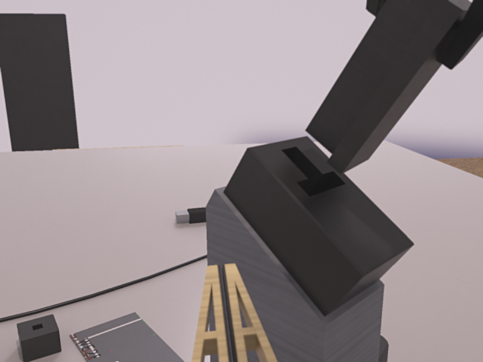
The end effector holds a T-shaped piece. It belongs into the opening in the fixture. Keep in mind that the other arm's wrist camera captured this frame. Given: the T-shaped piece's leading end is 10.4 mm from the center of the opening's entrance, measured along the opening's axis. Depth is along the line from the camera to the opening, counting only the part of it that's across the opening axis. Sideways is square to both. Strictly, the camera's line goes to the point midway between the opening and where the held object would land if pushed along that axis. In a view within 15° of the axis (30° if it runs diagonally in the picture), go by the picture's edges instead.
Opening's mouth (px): (308, 168)
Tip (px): (332, 147)
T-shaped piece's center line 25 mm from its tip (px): (363, 102)
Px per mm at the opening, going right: 2.3
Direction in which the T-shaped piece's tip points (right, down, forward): [-0.39, 0.70, 0.60]
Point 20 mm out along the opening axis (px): (331, 134)
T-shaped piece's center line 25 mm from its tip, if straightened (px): (363, 102)
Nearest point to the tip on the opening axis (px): (319, 151)
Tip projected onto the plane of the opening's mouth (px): (321, 164)

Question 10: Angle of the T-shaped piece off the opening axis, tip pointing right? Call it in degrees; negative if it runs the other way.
0

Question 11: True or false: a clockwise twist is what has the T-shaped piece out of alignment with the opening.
False

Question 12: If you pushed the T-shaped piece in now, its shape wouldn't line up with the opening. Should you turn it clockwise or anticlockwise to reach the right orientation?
Turn it clockwise.

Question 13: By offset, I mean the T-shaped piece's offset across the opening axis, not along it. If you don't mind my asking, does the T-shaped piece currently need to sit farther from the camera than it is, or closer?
closer

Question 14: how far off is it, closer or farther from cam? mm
farther, 10 mm
